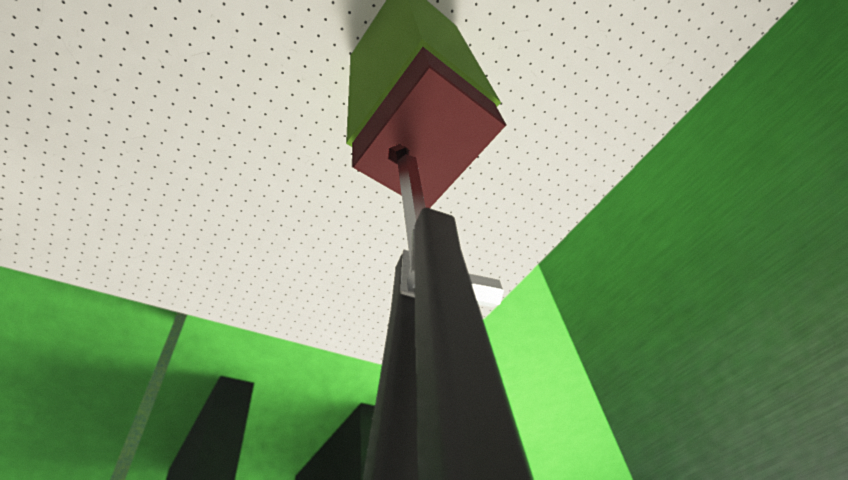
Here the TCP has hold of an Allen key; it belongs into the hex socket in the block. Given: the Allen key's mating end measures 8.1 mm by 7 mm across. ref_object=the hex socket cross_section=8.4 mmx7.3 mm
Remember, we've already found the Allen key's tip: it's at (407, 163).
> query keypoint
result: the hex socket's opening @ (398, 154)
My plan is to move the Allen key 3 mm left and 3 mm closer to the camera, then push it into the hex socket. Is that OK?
Not yet. Turn the Allen key 17° clockwise, as seen from its rear end. Then make that move, and guide it straight in.
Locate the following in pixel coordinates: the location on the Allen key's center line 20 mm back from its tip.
(412, 193)
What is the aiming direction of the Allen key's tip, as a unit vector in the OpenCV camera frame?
[-0.11, -0.64, 0.76]
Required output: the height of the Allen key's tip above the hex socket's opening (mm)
2
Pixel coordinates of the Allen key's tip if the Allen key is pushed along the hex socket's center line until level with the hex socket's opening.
(407, 160)
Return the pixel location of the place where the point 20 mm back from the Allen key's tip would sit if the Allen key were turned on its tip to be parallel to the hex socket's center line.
(412, 193)
